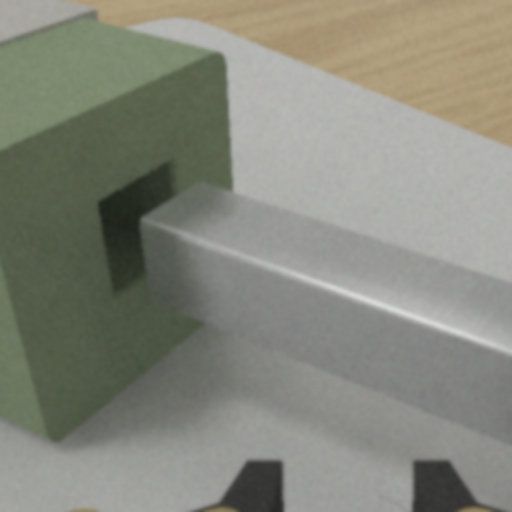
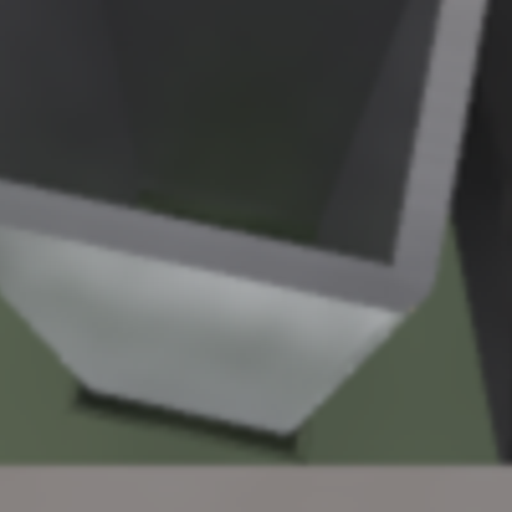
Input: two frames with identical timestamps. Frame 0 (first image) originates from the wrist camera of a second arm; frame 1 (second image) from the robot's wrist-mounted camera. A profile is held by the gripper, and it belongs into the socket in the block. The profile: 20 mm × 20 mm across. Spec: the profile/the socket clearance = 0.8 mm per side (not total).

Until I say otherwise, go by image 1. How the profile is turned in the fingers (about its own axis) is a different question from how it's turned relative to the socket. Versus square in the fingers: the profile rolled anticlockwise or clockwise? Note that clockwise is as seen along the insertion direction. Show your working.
Across its tip, its midline runs from (172, 198) to (181, 282)
Square in the fingers, that would run from (165, 203) to (187, 276)
So it's rolled about 12° clockwise
Answer: Clockwise

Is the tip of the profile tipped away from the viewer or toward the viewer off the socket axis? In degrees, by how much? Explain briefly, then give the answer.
Tip at (177, 241)
50 mm back along its center line: (391, 319)
If it were straight, that would be at (391, 319)
The difference has a component of 0.0 px toward the viewer
At about 1.79 px/mm, that's 0.0 / 1.79 = 0.0 mm
Its rear end leans asin(0.0 / 50) = 0° that way
Answer: 0 degrees

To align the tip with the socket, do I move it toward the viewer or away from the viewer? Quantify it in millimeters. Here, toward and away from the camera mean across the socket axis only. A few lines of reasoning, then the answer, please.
Tip at (177, 241), socket at (143, 228)
Gap along the axis ≈ 8.5 mm
Pushed straight in, it lands at (145, 230)
Its miss has a component of 1.5 px away from the viewer
Scale that way ≈ 2.99 px/mm
Offset = 1.5 / 2.99 = 0.5 mm
Answer: Toward, 0.5 mm

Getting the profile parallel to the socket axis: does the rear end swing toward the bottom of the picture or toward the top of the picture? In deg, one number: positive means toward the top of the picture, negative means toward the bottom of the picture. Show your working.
Tip at (177, 241)
50 mm back along its center line: (391, 319)
If it were straight, that would be at (391, 319)
The difference has a component of 0.1 px toward the top of the picture
At about 5.41 px/mm, that's 0.1 / 5.41 = 0.0 mm
Its rear end leans asin(0.0 / 50) = 0° that way
Answer: 0
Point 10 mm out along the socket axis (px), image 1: (181, 242)
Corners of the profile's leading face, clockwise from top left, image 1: (138, 219), (203, 179), (209, 261), (150, 304)
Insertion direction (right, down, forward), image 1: [-0.87, -0.34, 0.36]
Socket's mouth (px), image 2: (211, 313)
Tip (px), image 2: (210, 299)
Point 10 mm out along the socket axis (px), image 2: (211, 304)
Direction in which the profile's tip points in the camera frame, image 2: [0.00, 0.32, 0.95]
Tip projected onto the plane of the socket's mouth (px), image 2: (210, 307)
